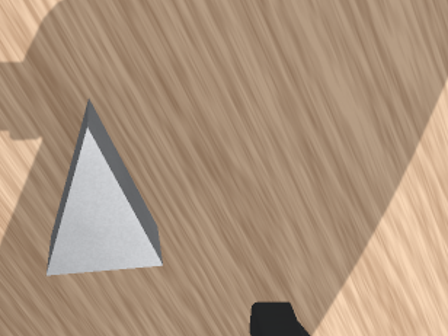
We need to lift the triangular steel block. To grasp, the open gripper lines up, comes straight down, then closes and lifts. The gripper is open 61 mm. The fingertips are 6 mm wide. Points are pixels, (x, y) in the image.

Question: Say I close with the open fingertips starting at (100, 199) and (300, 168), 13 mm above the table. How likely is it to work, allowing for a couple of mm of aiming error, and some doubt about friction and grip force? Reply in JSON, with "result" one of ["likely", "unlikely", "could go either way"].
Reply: {"result": "unlikely"}
